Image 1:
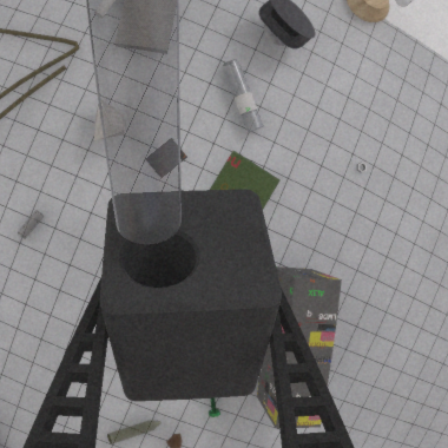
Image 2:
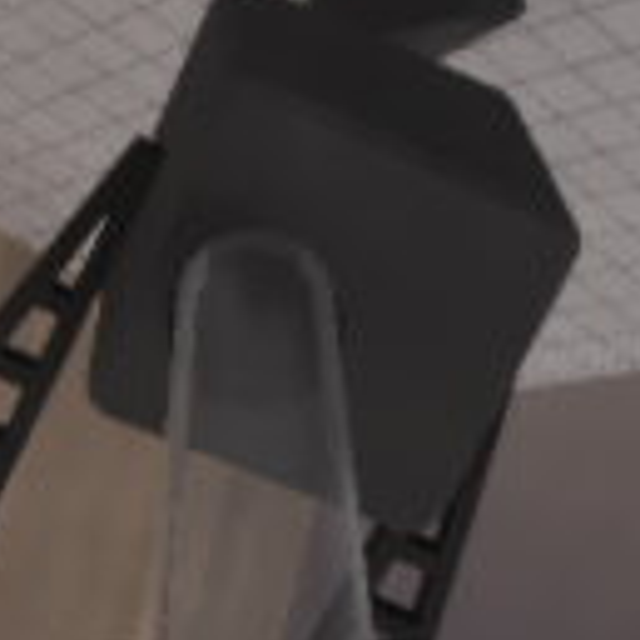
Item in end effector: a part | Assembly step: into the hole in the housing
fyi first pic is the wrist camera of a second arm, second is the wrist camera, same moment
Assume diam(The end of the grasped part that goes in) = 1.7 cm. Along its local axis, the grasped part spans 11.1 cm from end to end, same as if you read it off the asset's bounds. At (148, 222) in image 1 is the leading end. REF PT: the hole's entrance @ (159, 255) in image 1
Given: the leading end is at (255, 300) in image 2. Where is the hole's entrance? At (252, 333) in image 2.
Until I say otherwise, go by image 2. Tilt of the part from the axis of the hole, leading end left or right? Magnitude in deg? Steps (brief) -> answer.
Leading end at (255, 300)
50 mm back along its center line: (258, 509)
If it were straight, that would be at (261, 507)
The difference has a component of 3.1 px left
At about 11.58 px/mm, that's 3.1 / 11.58 = 0.3 mm
Its back end leans asin(0.3 / 50) = 0° that way
Final answer: 0°
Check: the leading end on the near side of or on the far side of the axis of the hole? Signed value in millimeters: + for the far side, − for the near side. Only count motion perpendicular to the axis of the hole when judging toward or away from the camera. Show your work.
Image 2: leading end at (255, 300), hole at (252, 333)
Image 1: leading end at (148, 222), hole at (159, 255)
Let g be the gap along the axis, d the offset away from image 2's camera, and s the offset to the right in image 2
s ≈ 0.4 mm
In image 2 it looks -3.6 mm out along the axis: 0.37 g + 0.93 d = -3.6
In image 1 it looks 8.7 mm out along the axis: 0.66 g - 0.69 d + 0.3 s = 8.7
Solving: g = 6.3 mm, d = -6.4 mm
Final answer: -6.4
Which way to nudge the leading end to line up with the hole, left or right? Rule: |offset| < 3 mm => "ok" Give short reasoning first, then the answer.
Leading end at (255, 300), hole at (252, 333)
Gap along the axis ≈ 6.3 mm
Pushed straight in, it lands at (254, 280)
Its miss has a component of 3.7 px right
Scale that way ≈ 8.84 px/mm
Offset = 3.7 / 8.84 = 0.4 mm
Final answer: ok
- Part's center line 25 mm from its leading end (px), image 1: (142, 144)
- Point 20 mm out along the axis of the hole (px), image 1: (155, 198)
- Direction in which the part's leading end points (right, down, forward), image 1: [0.00, 0.65, 0.76]
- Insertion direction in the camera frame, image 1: [0.00, 0.65, 0.76]
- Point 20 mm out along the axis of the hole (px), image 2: (254, 404)
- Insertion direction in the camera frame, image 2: [0.01, -0.49, 0.87]
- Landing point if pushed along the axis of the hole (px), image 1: (150, 239)
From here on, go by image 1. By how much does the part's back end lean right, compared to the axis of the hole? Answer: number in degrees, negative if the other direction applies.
0
